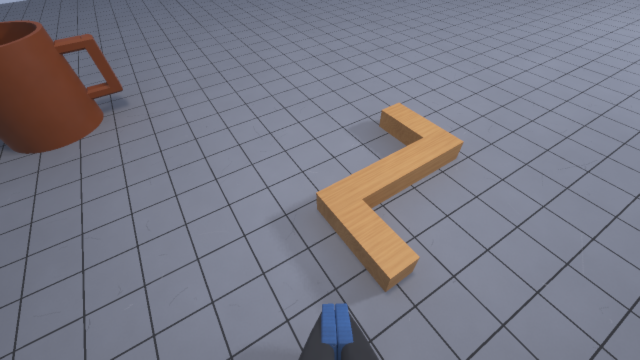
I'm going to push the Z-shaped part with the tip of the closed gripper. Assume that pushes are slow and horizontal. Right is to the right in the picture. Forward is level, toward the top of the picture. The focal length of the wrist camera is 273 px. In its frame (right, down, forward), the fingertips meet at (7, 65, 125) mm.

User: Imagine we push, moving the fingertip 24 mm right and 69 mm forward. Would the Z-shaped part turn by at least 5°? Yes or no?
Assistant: No
